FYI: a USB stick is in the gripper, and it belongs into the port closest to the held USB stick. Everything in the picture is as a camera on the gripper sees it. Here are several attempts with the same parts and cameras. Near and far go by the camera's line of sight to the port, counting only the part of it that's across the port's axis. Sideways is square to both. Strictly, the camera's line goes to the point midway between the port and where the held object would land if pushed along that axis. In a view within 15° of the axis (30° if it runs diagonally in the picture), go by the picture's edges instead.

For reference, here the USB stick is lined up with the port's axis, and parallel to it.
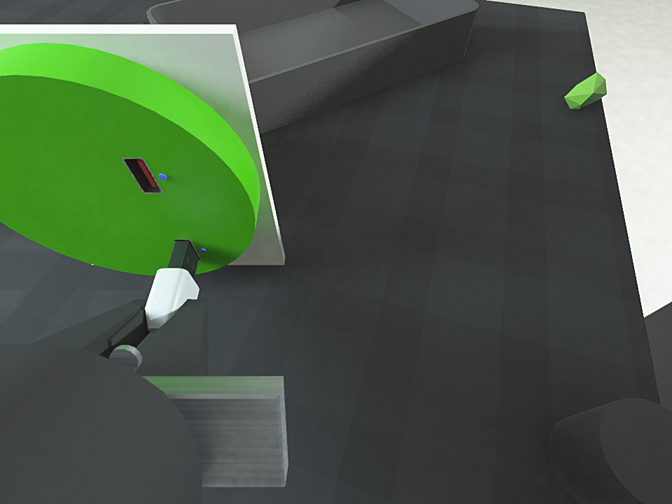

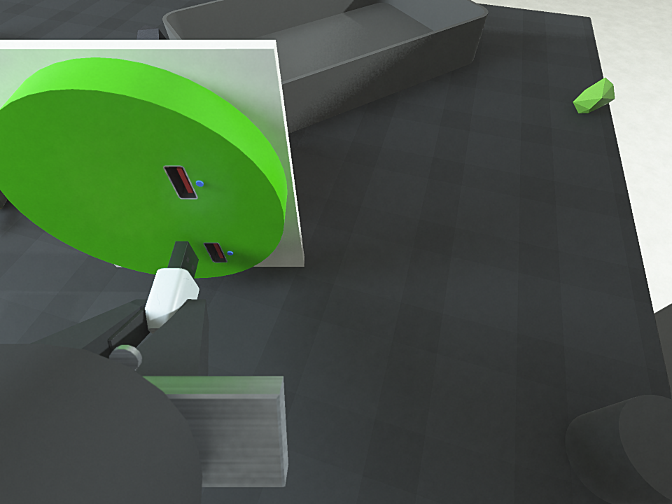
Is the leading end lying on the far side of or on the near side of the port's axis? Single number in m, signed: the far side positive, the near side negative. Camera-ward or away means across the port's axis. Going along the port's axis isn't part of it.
-0.0002
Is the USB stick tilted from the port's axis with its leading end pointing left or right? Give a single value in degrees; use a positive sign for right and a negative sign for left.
0.0
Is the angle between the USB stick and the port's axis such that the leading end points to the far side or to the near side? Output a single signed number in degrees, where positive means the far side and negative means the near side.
-0.1
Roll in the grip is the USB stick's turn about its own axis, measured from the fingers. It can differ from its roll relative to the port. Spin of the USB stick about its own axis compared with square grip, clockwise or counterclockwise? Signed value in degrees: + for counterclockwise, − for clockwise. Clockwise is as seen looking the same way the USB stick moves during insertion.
0.0
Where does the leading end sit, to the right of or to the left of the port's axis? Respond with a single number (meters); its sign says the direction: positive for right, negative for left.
-0.0096
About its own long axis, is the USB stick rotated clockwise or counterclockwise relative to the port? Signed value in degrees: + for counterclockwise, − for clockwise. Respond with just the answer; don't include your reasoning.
0.0
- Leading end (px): (187, 250)

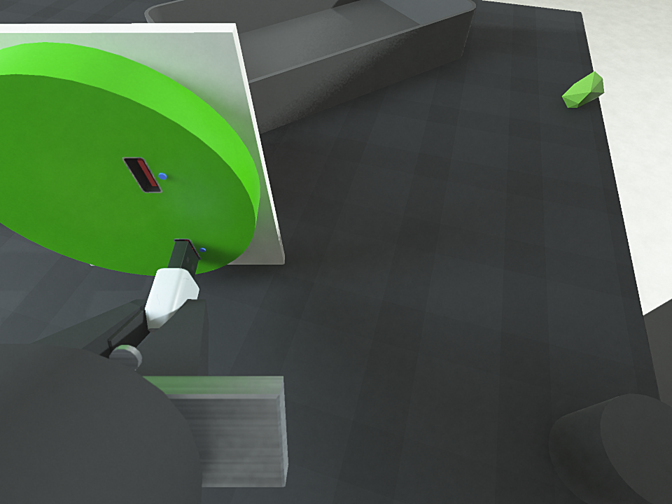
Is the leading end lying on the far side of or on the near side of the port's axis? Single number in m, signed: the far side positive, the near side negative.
0.0001
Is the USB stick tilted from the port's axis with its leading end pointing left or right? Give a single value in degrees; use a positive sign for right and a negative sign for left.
0.3
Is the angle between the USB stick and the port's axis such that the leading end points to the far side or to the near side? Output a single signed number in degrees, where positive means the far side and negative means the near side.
-0.3
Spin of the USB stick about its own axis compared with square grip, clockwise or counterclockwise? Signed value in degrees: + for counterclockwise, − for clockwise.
0.0
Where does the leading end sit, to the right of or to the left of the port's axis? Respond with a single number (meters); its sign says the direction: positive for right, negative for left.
0.0000
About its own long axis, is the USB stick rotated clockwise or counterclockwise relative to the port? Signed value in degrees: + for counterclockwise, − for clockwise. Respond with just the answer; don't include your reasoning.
0.0
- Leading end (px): (187, 250)

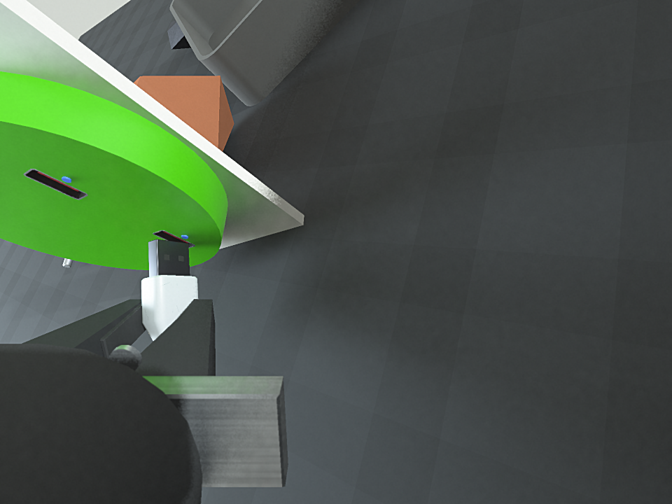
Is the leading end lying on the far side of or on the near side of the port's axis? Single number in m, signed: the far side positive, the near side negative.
-0.0012
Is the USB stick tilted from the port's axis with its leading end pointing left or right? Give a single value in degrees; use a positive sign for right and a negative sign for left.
-14.4
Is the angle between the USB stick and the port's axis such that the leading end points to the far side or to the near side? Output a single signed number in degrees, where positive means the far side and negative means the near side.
-9.4
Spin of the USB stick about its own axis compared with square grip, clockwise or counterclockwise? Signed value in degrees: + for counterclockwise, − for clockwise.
30.4
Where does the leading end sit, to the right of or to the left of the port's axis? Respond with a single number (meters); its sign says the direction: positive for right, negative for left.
-0.0015
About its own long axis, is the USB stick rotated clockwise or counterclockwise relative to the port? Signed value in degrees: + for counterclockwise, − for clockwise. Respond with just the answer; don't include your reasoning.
-0.4
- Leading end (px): (169, 242)

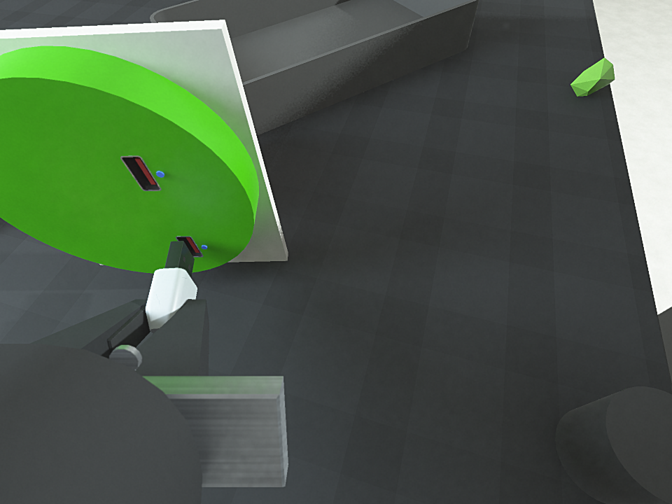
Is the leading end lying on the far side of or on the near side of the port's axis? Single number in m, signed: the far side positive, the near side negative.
-0.0003
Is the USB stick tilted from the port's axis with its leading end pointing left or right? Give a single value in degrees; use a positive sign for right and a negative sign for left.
-3.6
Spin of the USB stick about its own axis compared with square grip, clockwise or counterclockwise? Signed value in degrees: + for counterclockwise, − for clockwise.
0.0
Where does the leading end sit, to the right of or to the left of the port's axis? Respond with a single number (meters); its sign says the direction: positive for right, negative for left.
-0.0019
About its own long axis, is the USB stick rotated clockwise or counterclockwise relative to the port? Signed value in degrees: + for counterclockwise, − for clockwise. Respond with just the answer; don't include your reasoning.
-2.4
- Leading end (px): (183, 250)

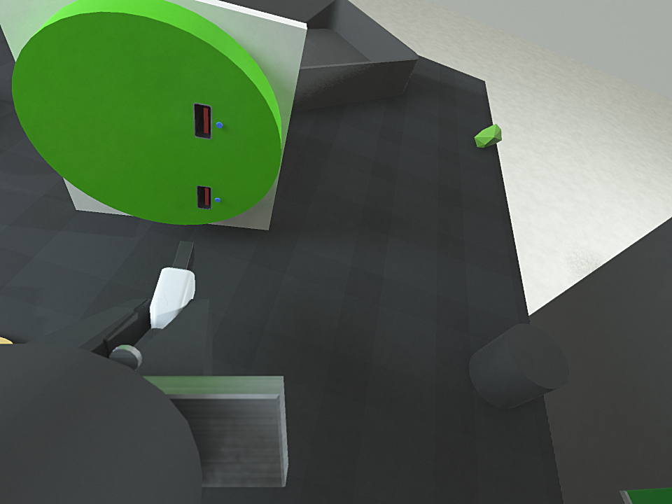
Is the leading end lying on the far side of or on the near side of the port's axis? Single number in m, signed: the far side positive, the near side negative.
-0.0013
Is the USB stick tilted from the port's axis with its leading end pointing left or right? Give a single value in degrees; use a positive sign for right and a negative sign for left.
3.6
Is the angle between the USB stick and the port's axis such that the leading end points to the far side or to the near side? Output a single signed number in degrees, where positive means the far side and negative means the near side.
-4.7
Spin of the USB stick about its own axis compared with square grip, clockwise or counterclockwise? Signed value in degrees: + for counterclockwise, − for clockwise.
-17.3
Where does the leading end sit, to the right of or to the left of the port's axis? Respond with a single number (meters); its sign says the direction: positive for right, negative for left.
-0.0022
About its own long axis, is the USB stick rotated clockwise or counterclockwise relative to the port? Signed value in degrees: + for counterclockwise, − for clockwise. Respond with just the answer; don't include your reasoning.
-1.7
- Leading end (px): (187, 250)

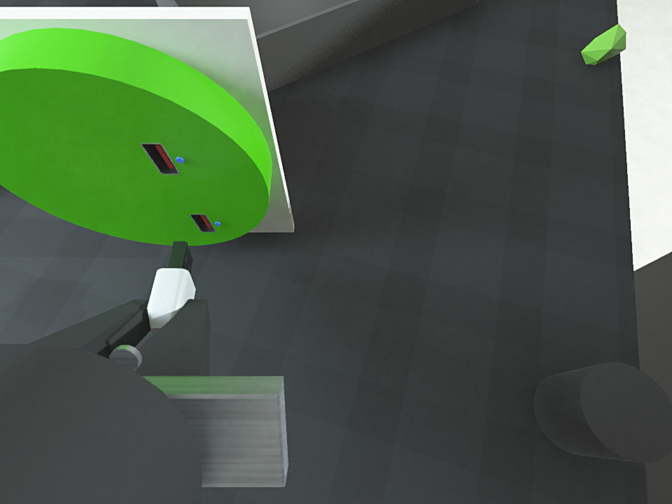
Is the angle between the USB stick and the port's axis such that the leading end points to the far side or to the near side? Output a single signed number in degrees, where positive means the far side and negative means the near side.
9.4
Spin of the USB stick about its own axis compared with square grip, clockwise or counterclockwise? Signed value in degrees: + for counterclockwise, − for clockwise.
-7.9
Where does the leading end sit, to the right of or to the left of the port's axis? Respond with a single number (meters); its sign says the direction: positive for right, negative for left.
-0.0048
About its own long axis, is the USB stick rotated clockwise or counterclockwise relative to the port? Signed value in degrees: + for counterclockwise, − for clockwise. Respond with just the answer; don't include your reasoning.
-8.2
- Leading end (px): (183, 250)

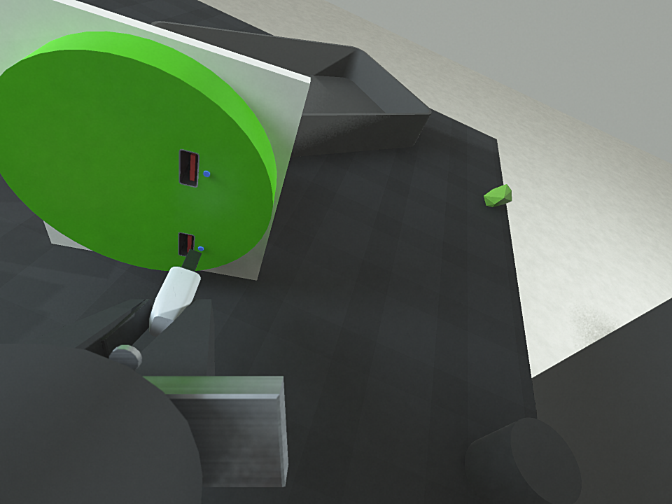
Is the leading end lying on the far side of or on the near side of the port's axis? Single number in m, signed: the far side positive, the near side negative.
0.0014
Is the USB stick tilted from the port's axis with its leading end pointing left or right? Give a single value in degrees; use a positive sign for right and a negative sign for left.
3.5
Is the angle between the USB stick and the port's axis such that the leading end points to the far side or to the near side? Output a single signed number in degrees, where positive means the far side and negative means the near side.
8.7
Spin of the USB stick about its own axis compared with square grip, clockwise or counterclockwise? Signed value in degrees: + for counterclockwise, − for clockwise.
-28.3
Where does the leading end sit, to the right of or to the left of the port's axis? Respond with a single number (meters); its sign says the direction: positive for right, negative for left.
0.0037
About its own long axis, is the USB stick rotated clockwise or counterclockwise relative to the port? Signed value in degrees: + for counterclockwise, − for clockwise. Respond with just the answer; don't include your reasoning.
-10.3
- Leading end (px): (191, 261)
